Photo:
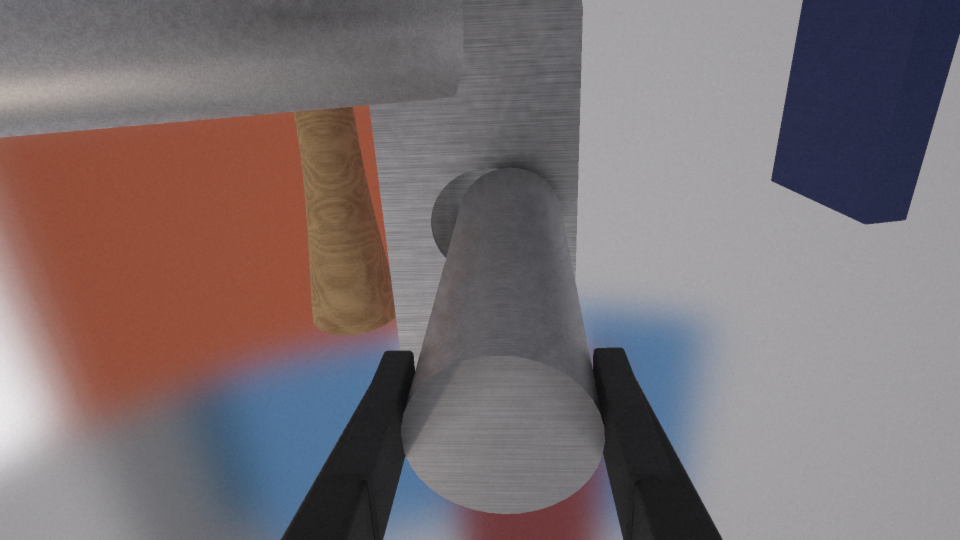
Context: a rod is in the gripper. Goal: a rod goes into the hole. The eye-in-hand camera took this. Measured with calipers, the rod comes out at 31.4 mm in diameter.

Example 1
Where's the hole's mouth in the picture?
(489, 225)
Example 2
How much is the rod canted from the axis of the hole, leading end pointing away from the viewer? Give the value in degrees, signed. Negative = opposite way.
0.0
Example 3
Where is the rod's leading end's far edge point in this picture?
(505, 263)
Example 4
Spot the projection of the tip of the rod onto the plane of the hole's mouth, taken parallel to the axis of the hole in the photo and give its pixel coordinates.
(510, 213)
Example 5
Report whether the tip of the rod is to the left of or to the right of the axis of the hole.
Right
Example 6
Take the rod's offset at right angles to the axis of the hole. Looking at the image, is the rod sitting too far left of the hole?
No
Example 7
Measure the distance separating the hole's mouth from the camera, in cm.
18.3 cm
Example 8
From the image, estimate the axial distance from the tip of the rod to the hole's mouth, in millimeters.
3.6 mm
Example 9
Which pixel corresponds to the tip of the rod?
(510, 217)
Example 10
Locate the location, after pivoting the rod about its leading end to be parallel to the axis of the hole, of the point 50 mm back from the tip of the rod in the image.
(507, 293)
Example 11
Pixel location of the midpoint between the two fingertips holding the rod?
(503, 378)
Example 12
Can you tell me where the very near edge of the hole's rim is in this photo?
(493, 168)
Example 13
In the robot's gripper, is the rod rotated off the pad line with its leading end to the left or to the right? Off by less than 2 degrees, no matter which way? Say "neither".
neither
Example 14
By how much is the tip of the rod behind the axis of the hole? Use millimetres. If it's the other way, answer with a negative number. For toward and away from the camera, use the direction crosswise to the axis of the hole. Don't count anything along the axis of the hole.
-4.5
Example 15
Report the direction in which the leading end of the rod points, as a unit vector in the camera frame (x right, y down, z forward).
[0.06, -0.43, 0.90]
